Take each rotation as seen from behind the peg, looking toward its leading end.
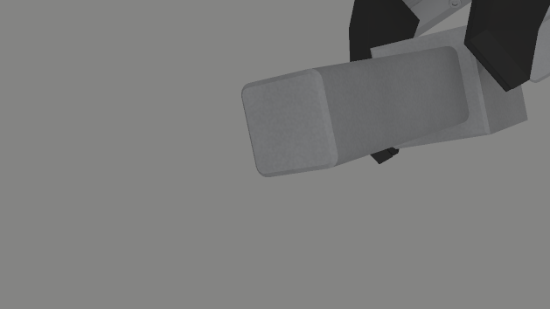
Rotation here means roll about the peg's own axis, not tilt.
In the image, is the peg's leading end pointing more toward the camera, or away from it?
toward
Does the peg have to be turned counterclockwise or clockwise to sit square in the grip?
clockwise
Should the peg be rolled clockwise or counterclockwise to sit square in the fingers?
clockwise
